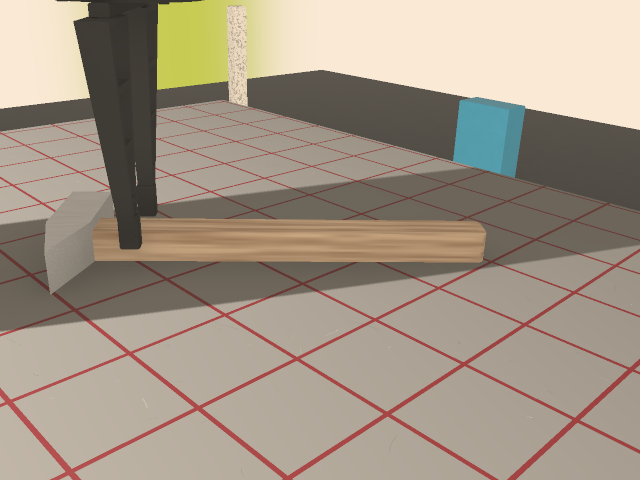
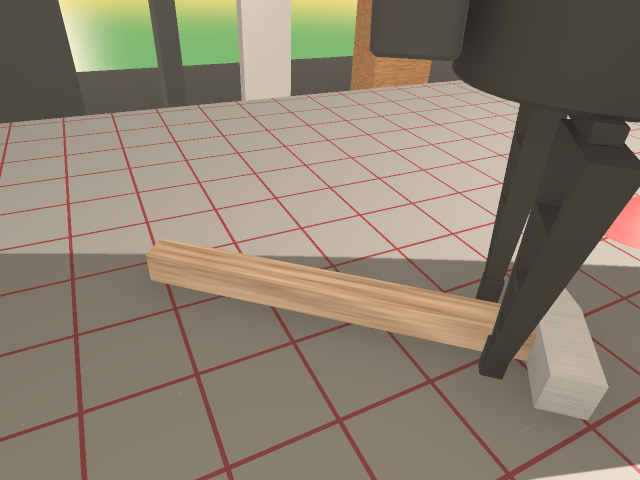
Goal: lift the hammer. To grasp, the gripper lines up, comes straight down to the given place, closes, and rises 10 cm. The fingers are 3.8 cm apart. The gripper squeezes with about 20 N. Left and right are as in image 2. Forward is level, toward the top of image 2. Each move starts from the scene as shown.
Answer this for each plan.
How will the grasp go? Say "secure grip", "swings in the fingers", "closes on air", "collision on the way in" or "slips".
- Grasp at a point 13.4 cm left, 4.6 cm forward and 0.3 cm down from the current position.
swings in the fingers
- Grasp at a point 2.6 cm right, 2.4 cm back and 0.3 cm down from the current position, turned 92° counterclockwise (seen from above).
secure grip
